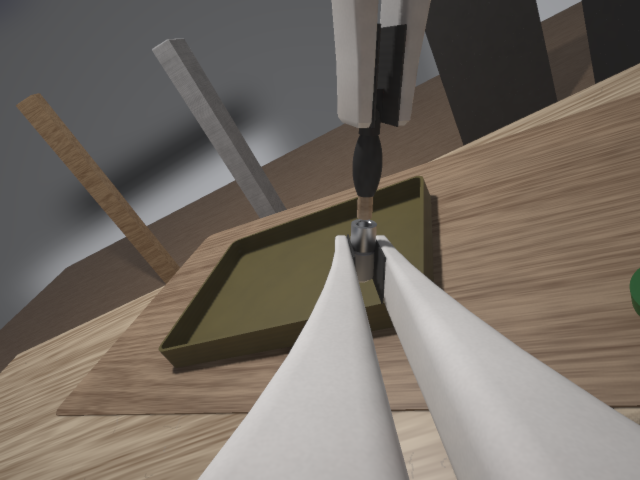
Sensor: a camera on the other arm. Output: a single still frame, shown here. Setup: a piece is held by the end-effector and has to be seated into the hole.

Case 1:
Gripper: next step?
It's lined up and straight, so slide it straight in.
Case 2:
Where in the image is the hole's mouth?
[364, 223]
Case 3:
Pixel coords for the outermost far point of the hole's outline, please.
[364, 220]
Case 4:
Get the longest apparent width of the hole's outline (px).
15 px
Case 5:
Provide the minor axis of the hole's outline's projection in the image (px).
6 px
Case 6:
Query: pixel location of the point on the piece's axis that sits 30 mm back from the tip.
[369, 136]
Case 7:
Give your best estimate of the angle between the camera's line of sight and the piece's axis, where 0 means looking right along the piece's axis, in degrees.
68°
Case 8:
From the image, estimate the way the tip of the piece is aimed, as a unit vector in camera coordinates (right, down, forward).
[0.00, 0.91, 0.42]
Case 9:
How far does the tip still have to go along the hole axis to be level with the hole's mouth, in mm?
2.6 mm
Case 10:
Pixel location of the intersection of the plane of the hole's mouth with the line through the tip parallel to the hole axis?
[364, 223]
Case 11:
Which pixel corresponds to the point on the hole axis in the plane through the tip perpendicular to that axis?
[364, 217]
